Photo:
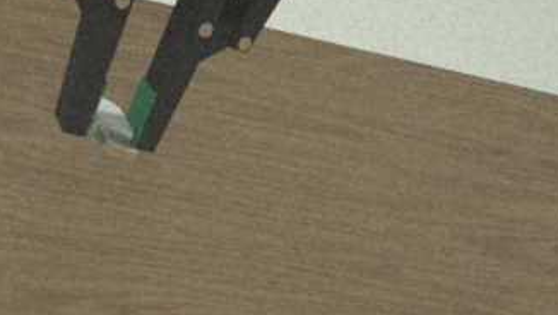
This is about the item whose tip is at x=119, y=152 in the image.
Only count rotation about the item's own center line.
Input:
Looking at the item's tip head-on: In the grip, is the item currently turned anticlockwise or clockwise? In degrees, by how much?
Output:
Clockwise, 10°
